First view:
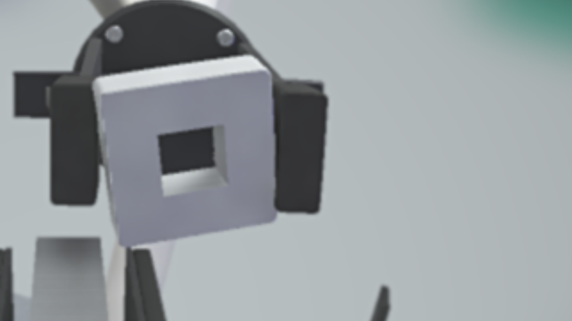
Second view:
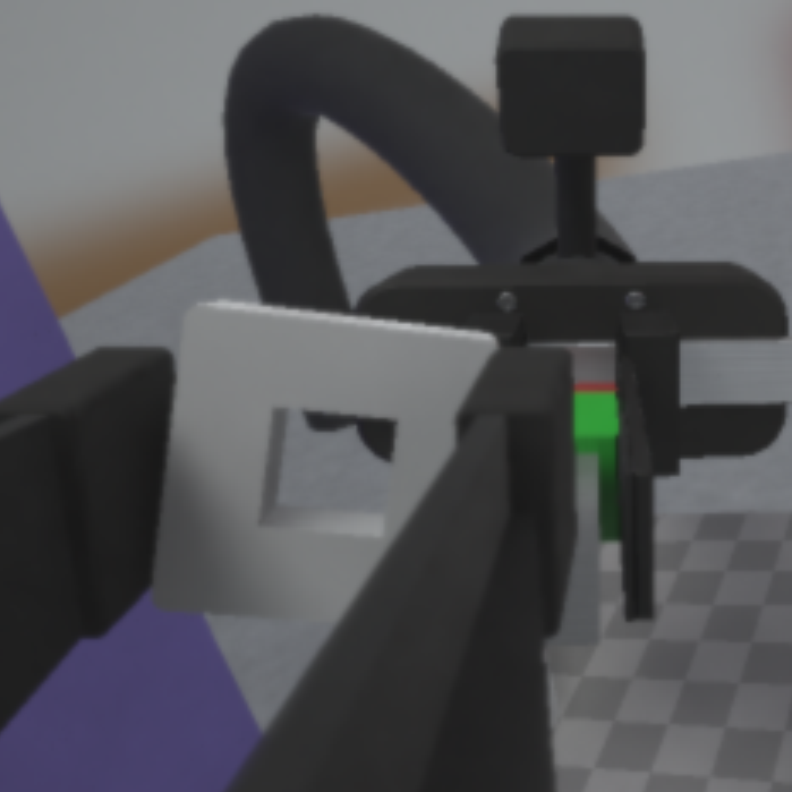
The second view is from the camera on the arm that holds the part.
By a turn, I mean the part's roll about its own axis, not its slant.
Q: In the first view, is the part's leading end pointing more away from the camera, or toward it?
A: toward
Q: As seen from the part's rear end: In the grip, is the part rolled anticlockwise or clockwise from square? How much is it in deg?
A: clockwise, 8 degrees
